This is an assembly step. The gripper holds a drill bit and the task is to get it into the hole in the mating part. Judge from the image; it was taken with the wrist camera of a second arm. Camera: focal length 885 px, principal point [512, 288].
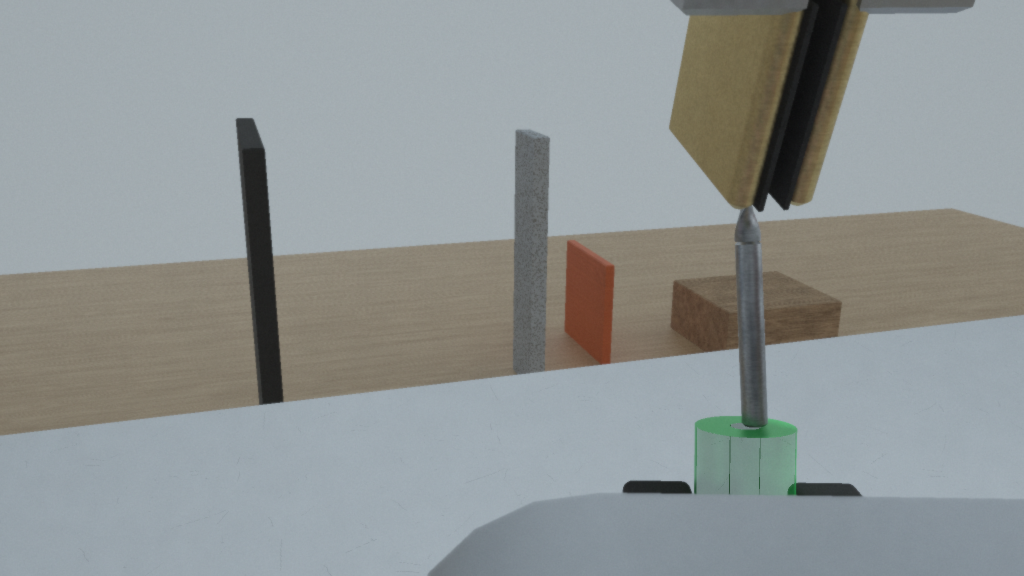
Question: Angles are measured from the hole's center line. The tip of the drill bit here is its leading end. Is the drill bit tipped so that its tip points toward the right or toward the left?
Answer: Its tip points toward the right.

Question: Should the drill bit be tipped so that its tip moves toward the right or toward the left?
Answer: Its tip should move toward the left.

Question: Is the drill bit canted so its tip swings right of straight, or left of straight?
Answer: Right

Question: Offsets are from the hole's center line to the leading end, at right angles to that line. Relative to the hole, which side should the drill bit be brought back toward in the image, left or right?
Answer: Left

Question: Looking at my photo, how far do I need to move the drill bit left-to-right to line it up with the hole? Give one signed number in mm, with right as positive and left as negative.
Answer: -1.2 mm
